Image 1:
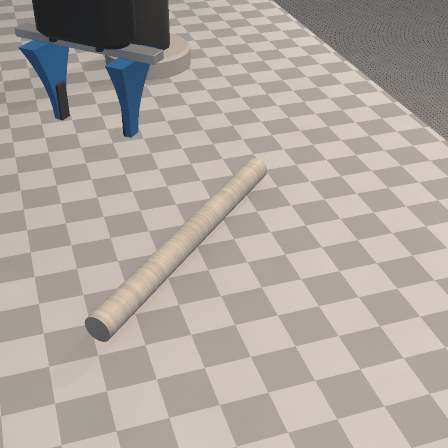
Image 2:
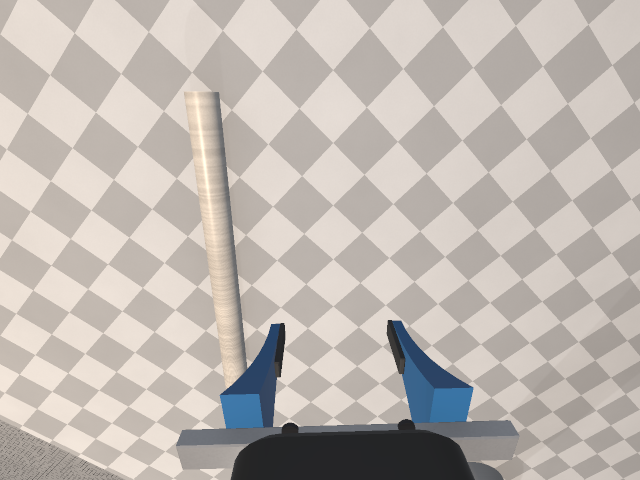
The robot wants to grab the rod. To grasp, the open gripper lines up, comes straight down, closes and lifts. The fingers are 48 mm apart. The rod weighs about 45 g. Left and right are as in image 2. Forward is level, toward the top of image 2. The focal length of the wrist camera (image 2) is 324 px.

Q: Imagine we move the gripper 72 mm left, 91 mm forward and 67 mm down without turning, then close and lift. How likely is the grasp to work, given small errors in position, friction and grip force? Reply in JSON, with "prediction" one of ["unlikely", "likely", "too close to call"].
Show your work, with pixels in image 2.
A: Open fingertips: [157, 118] and [245, 115]
Their height above the table: 7 mm
Way in: clear.
The fingers overlap it by 11 mm from their tips.
Width at the pads: 17 mm
Once gripped, the pads press on it head-on.
Weight: about 45 g
Center of mass: [222, 264], 90 mm horizontally from the middle of where it's gripped
The pads can hold that.
Answer: {"prediction": "likely"}
